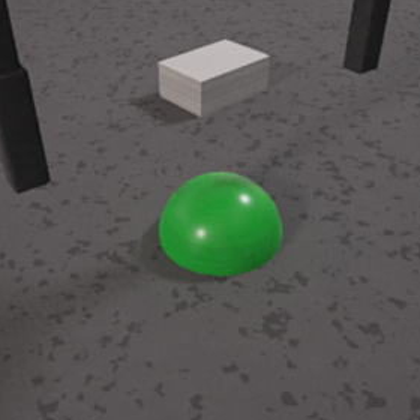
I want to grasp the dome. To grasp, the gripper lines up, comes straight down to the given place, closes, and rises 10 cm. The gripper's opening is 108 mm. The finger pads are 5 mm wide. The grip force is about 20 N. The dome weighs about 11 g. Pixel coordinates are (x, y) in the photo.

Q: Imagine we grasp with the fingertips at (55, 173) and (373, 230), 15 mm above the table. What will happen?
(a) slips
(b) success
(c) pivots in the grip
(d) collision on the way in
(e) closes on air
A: a
